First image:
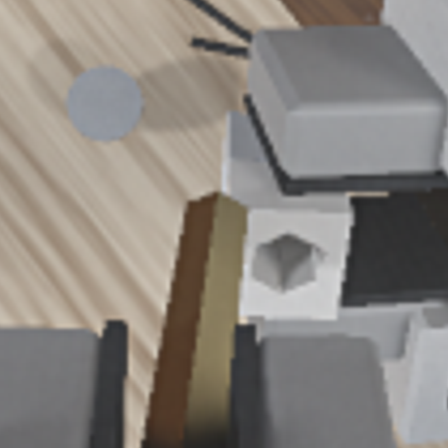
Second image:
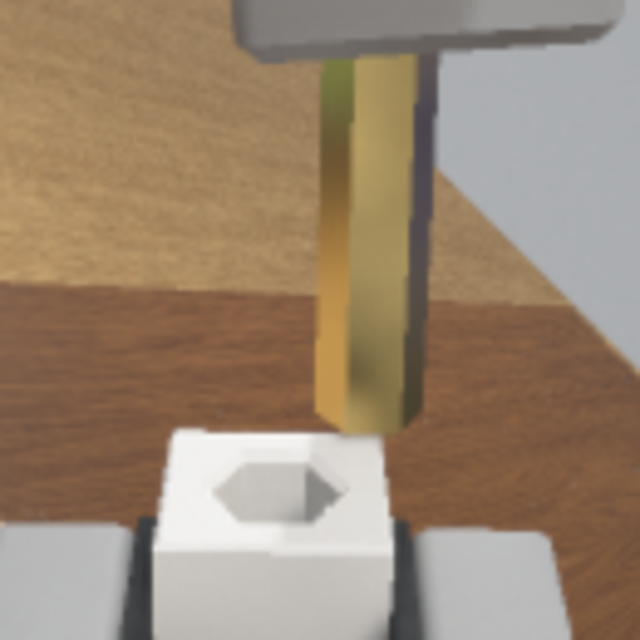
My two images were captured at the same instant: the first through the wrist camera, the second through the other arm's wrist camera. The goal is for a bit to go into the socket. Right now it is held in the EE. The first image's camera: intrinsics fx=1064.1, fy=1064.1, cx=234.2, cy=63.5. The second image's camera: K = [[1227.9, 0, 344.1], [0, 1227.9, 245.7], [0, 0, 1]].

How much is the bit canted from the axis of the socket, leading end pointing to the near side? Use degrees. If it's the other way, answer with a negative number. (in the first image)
0
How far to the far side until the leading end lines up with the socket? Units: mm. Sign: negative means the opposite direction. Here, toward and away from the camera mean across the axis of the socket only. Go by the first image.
8.2
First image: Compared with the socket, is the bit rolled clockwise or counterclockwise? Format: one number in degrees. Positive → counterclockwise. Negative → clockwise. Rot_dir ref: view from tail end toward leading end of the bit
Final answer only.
1
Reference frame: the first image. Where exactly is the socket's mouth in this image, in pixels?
(285, 267)
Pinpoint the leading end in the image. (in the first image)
(217, 217)
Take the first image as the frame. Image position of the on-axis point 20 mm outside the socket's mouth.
(297, 385)
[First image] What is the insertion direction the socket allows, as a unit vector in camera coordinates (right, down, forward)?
[-0.02, -0.45, 0.89]
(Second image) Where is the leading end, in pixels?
(368, 417)
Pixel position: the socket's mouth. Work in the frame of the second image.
(275, 484)
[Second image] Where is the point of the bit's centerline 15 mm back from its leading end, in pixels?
(374, 235)
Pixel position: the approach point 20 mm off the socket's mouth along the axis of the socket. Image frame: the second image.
(282, 226)
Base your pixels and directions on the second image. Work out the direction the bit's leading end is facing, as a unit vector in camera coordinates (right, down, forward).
[-0.02, 0.95, 0.31]
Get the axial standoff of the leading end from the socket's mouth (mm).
0.4
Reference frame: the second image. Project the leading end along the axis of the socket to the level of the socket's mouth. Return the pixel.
(368, 422)
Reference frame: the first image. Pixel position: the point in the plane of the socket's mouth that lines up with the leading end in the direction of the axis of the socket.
(217, 215)
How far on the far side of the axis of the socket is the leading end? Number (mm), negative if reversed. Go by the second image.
9.1
